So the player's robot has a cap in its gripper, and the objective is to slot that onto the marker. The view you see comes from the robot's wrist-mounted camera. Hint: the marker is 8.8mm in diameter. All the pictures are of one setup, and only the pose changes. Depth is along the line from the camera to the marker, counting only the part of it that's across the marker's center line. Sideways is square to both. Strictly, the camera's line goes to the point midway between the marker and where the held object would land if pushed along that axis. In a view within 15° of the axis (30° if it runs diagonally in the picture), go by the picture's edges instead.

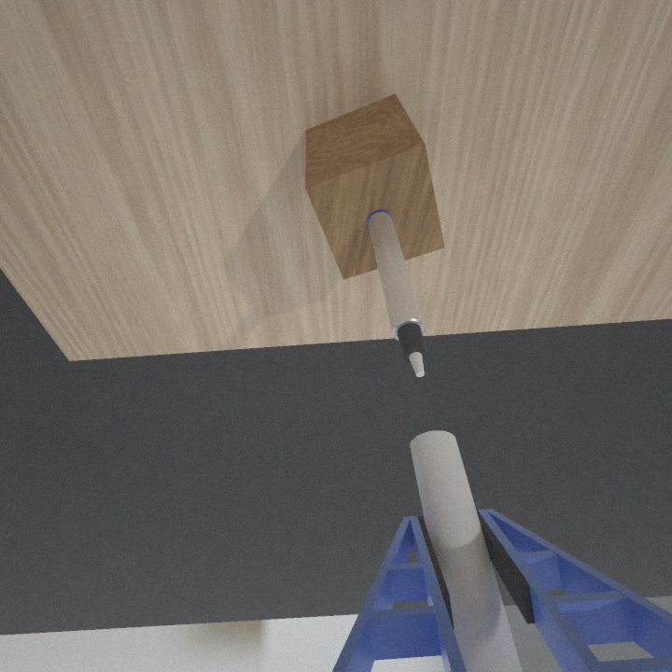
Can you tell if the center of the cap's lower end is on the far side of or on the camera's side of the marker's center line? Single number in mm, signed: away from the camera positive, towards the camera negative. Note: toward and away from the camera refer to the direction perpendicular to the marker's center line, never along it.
1.2
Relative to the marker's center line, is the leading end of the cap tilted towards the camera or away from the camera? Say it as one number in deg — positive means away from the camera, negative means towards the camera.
-3
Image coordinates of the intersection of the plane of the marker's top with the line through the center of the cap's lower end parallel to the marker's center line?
[416, 377]

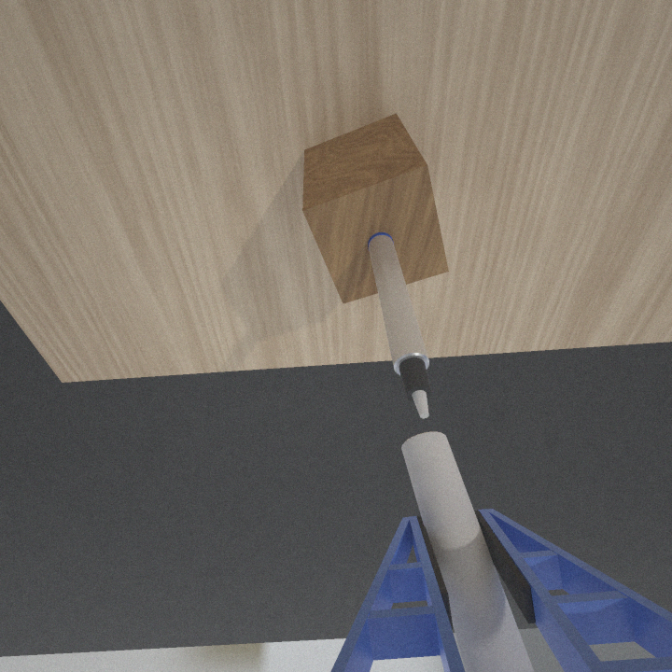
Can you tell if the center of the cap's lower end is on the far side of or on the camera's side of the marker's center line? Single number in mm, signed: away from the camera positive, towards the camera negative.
0.3
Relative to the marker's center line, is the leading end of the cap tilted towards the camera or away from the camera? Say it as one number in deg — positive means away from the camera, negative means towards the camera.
-9
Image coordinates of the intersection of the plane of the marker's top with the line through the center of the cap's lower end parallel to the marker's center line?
[417, 417]

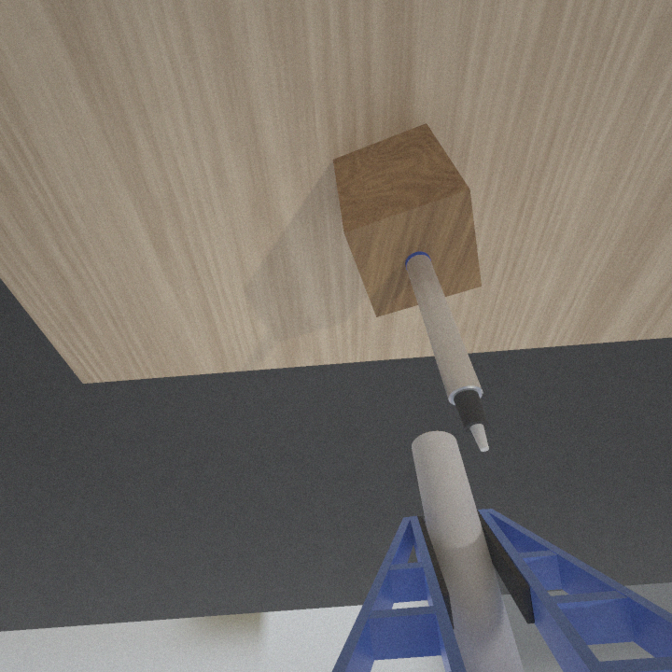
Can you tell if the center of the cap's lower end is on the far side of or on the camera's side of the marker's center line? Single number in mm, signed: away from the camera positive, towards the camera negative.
-16.3
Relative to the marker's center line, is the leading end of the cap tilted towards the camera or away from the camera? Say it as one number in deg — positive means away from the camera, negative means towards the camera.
6
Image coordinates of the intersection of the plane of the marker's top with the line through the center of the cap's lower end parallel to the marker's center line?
[431, 435]

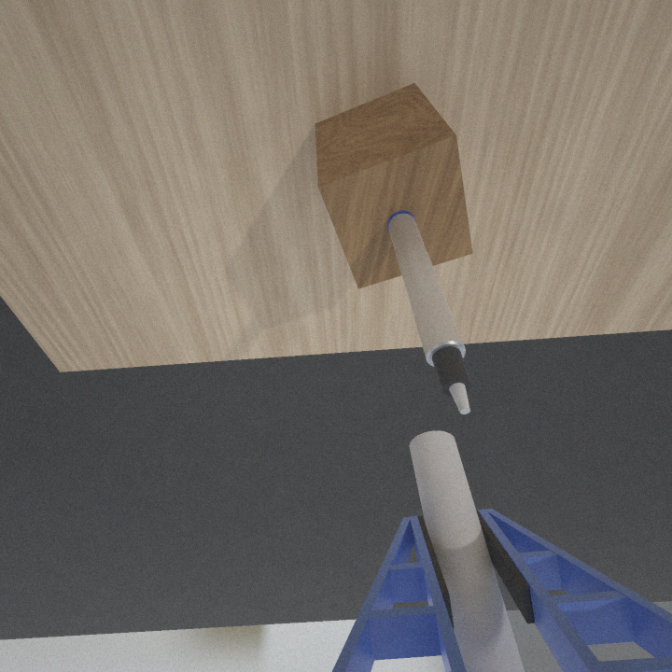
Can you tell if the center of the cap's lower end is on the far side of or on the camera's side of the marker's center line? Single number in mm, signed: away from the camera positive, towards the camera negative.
10.7
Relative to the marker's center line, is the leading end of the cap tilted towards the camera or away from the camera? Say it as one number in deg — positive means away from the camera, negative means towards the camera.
0
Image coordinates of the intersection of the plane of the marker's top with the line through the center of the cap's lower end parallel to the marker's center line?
[431, 440]

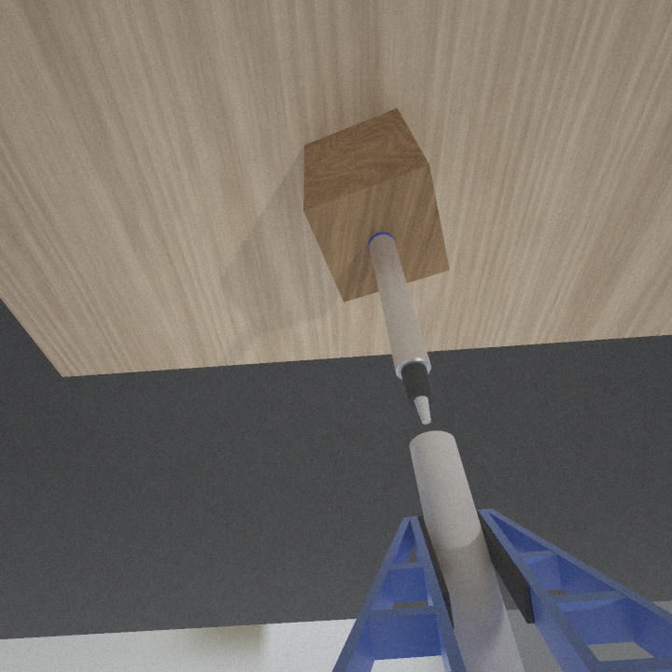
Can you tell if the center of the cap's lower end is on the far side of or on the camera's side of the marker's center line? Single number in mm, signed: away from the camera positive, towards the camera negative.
0.0
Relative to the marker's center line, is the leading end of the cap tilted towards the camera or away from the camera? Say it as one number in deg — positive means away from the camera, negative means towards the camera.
0
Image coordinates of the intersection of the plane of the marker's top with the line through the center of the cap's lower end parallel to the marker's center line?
[426, 421]

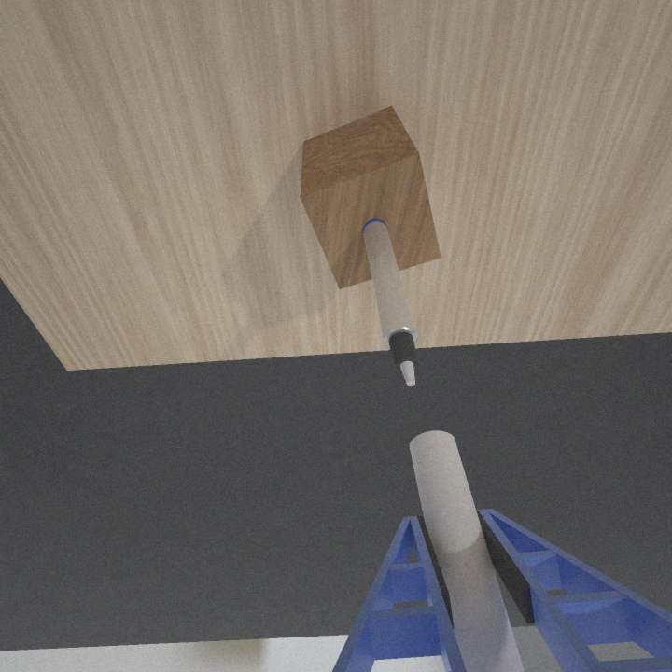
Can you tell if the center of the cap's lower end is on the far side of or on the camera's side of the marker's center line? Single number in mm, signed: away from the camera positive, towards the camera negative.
4.1
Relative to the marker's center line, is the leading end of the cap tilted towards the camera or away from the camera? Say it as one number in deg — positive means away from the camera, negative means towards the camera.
-2
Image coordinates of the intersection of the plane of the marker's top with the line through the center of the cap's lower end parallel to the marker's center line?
[418, 390]

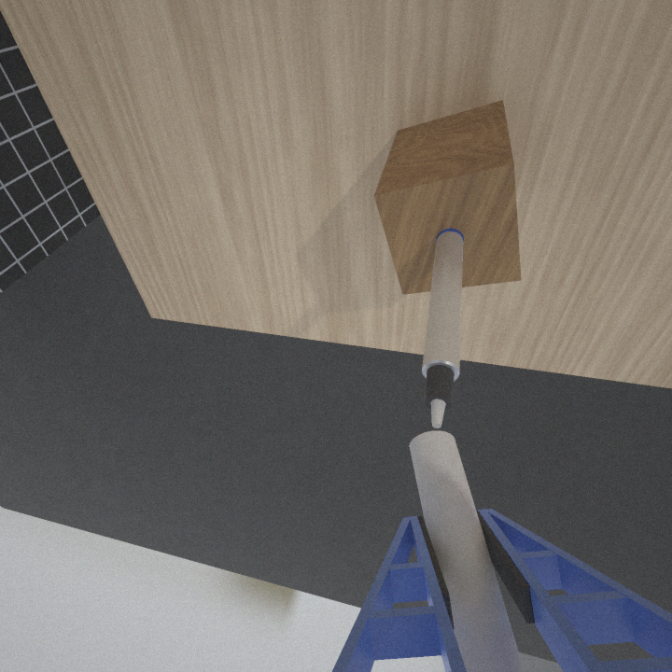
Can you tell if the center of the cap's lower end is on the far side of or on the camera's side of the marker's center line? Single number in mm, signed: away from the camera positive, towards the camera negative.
1.7
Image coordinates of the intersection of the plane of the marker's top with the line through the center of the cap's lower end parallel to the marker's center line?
[432, 428]
